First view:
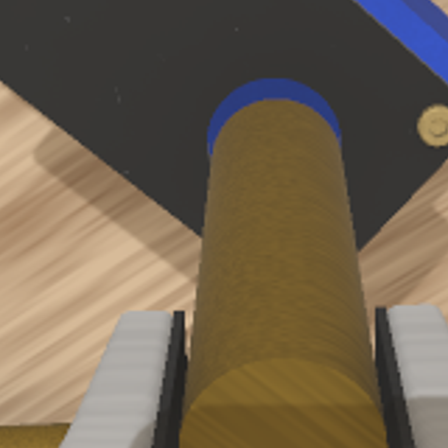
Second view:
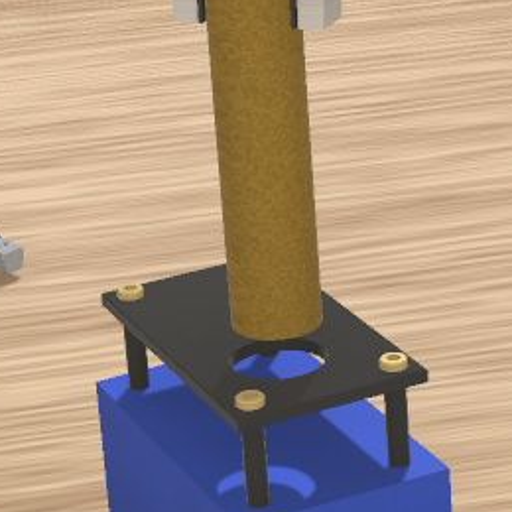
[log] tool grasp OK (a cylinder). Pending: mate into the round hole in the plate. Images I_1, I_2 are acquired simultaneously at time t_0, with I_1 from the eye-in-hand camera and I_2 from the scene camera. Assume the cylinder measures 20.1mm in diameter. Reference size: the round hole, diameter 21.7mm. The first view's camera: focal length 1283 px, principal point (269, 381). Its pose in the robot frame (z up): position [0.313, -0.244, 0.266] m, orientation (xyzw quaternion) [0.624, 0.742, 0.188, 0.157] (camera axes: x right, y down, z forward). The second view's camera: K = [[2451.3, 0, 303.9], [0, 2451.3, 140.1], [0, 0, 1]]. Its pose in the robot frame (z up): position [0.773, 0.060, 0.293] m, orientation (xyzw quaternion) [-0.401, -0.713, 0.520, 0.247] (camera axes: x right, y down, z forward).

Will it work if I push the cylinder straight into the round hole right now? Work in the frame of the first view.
Yes. It's lined up and straight, so push it straight in.
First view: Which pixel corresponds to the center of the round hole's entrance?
(274, 144)
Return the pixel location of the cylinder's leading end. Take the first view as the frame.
(276, 162)
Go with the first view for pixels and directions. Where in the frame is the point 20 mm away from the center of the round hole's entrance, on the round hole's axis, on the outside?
(274, 187)
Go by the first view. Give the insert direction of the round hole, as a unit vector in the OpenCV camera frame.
[0.00, -0.47, 0.88]
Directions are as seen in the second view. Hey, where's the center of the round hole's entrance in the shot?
(278, 358)
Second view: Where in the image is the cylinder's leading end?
(277, 321)
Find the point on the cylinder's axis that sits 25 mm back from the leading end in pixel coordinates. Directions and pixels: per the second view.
(269, 215)
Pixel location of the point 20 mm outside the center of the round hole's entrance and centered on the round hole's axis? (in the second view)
(272, 274)
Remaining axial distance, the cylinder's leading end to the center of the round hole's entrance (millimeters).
9 mm
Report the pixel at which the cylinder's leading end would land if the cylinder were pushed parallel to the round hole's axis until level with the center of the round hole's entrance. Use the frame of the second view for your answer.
(279, 358)
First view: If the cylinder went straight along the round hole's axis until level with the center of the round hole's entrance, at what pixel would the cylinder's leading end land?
(276, 144)
